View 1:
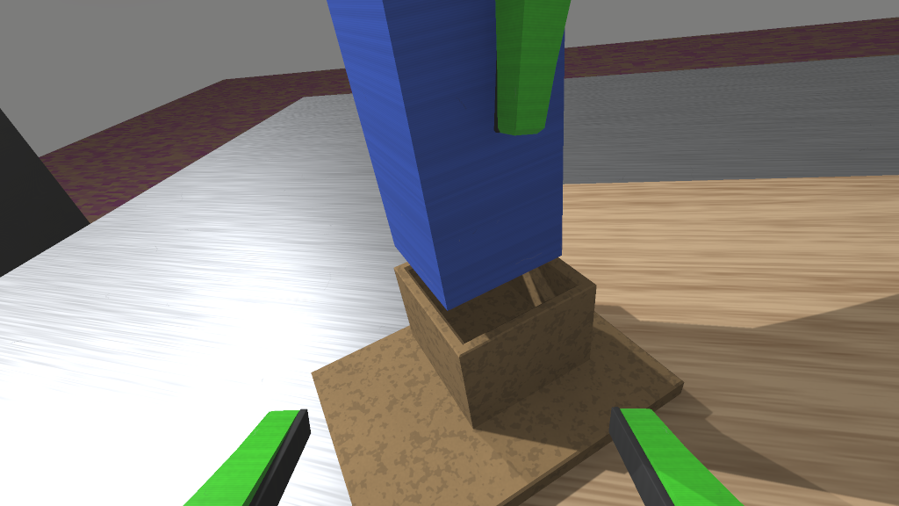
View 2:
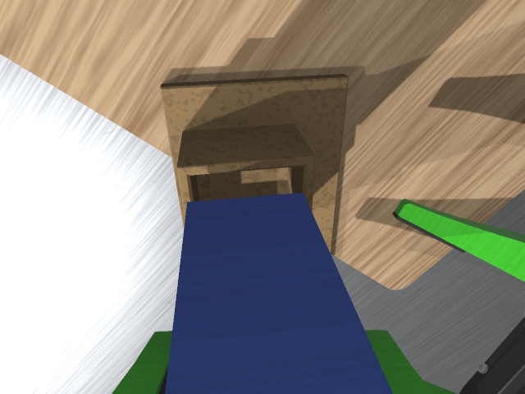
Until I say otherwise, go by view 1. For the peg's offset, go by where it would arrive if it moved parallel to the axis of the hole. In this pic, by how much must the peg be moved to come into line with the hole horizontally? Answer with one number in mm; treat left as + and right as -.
-3 mm
